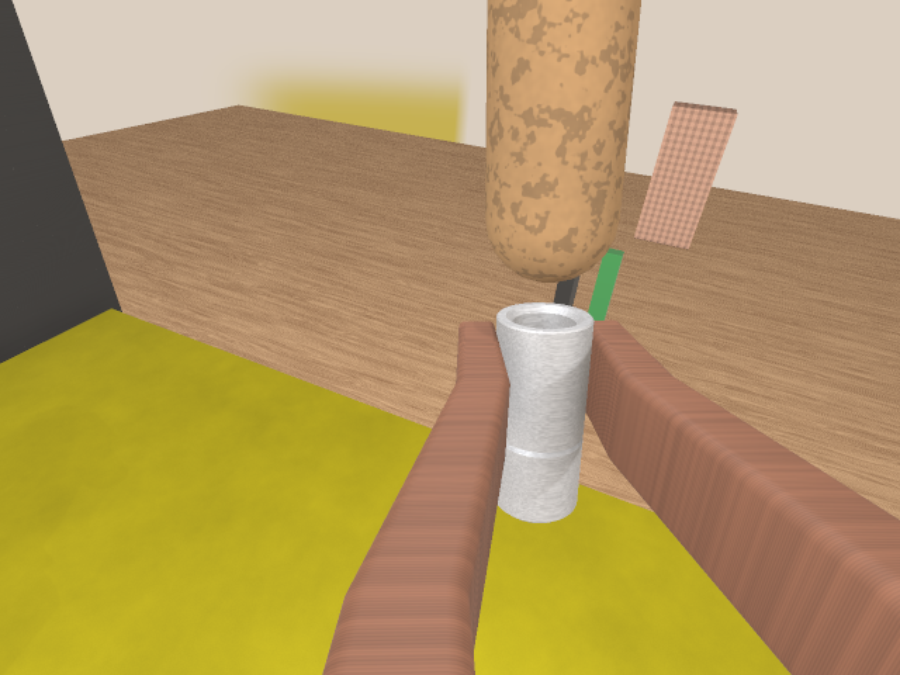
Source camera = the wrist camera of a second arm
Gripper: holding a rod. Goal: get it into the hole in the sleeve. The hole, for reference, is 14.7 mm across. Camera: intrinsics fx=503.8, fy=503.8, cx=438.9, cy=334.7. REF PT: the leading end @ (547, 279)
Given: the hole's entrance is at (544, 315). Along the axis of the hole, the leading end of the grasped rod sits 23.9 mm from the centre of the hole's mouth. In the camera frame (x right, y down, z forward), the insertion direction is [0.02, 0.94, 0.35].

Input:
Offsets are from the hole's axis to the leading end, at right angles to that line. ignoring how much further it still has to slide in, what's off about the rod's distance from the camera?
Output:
it's too close
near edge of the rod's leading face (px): (547, 282)
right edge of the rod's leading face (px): (560, 280)
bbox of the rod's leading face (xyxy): [534, 276, 560, 282]
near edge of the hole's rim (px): (543, 326)
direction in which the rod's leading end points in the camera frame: [0.02, 0.94, 0.34]
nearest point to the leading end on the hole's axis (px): (550, 211)
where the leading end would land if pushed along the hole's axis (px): (536, 468)
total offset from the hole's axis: 60.3 mm
